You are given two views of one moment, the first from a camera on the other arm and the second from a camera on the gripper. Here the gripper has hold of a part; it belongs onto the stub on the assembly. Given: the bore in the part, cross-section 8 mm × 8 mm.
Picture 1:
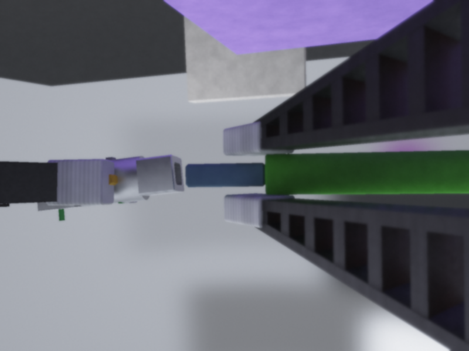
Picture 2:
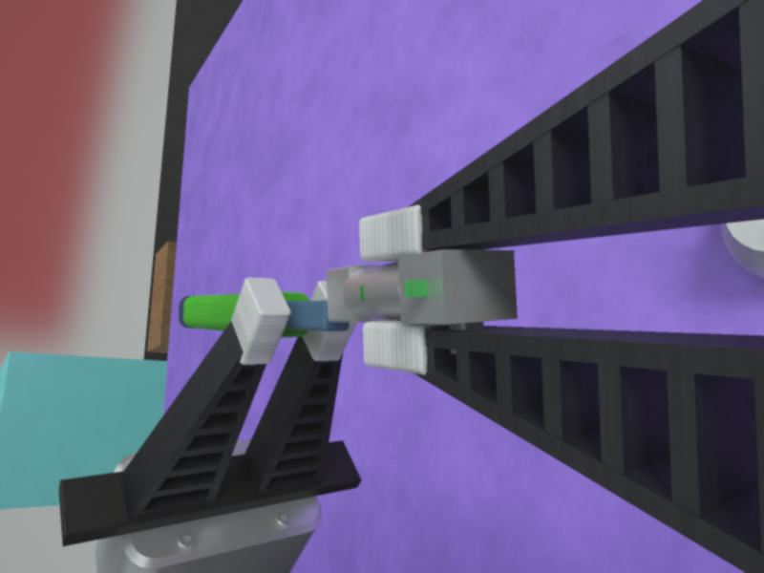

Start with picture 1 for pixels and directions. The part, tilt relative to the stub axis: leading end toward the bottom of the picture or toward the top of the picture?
Up

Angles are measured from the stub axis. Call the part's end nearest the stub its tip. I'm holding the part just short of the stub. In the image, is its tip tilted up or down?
Up

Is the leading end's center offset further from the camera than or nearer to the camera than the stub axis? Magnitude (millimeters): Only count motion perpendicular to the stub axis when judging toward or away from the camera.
Further, 5 mm

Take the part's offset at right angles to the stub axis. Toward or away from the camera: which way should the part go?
Toward the camera

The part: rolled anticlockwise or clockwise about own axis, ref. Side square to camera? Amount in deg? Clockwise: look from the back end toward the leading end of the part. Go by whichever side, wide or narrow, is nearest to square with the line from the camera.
Anticlockwise, 5°

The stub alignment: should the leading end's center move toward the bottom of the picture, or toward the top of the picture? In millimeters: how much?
Down, 1 mm

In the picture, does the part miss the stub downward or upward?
It misses upward in the picture.

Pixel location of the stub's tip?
(187, 175)

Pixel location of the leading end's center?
(178, 173)

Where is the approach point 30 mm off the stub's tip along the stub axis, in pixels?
(102, 176)

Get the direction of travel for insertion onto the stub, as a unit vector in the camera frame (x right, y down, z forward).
[0.99, -0.01, -0.11]

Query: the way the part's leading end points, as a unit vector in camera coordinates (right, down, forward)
[0.99, -0.11, -0.12]

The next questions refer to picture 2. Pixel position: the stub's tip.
(337, 316)

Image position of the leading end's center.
(350, 294)

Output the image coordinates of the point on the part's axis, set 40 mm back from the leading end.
(446, 288)

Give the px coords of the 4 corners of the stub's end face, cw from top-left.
(327, 303), (348, 303), (348, 328), (326, 328)

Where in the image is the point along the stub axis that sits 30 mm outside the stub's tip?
(411, 318)

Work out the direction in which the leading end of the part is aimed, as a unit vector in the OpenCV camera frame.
[-0.49, 0.04, 0.87]

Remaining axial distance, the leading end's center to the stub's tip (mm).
5 mm

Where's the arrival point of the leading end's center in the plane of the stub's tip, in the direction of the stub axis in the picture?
(340, 295)

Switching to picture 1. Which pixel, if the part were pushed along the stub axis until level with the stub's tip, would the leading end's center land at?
(191, 173)

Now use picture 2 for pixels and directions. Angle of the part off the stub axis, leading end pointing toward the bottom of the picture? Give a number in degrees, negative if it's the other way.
+1
